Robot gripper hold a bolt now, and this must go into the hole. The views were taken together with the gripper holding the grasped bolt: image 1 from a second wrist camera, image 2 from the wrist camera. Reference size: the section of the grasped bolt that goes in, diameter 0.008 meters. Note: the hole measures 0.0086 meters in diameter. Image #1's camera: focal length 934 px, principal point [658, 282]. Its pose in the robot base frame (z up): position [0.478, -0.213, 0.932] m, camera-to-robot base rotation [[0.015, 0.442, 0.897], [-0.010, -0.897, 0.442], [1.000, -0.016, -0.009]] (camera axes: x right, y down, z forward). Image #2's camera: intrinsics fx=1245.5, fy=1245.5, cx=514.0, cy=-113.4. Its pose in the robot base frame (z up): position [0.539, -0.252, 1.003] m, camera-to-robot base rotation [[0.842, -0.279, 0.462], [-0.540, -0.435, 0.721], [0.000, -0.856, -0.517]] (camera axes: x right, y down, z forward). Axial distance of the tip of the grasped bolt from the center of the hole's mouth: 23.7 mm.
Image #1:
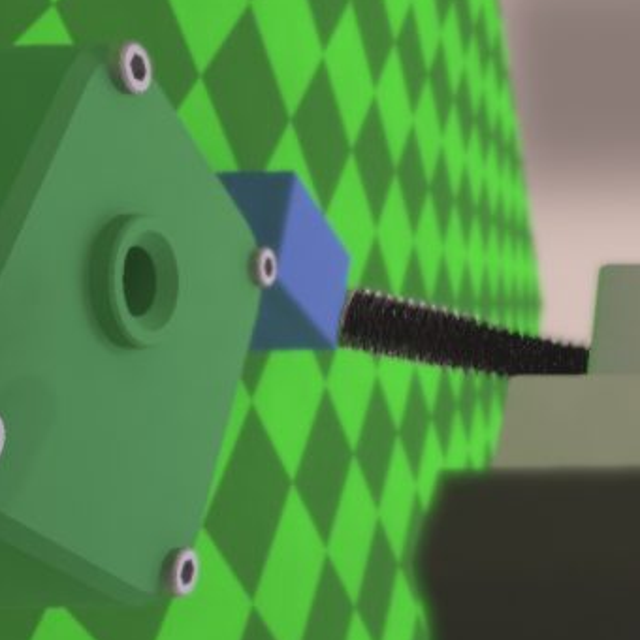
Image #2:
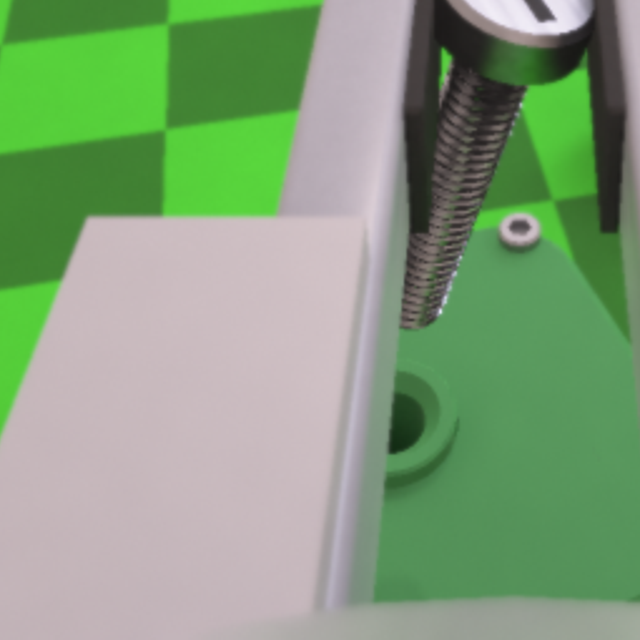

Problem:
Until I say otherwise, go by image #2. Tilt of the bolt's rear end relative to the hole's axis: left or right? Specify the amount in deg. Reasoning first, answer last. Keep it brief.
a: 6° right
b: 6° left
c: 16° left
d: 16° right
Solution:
Tip at [406, 301]
30 mm back along its center line: [478, 103]
If it were straight, that would be at [392, 88]
The difference has a component of 84.3 px right
At about 10.37 px/mm, that's 84.3 / 10.37 = 8.1 mm
Its rear end leans asin(8.1 / 30) = 16° that way, so its tip points left
Final answer: d
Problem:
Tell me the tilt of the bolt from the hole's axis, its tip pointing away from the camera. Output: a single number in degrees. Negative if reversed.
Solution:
4
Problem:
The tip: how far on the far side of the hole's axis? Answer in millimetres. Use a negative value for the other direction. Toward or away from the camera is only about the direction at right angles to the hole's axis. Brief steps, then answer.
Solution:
Image #2: tip at [406, 301], hole at [389, 413]
Image #1: tip at [346, 316], hole at [152, 281]
Let g be the gap along the axis, d the offset away from image #2's camera, and s the offset to the right in image #2
s ≈ 2.8 mm
In image #2 it looks 11.0 mm out along the axis: 0.59 g + 0.81 d - 0.01 s = 11.0
In image #1 it looks 20.2 mm out along the axis: 0.87 g + 0.38 d + 0.3 s = 20.2
Solving: g = 23.9 mm, d = -3.8 mm
Final answer: -3.8
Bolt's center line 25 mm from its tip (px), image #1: [552, 363]
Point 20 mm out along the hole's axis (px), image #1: [317, 278]
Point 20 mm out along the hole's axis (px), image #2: [380, 300]
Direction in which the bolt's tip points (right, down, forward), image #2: [-0.28, 0.81, 0.52]
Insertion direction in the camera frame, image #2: [0.00, 0.86, 0.52]
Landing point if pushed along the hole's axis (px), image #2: [415, 437]
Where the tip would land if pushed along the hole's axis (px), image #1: [147, 319]
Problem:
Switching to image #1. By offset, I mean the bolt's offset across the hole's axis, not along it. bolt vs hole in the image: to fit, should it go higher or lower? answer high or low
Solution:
high
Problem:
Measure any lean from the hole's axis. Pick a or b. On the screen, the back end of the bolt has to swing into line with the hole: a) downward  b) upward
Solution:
b
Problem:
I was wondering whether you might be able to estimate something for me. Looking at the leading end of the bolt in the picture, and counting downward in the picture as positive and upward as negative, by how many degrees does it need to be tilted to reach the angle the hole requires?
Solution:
+14°
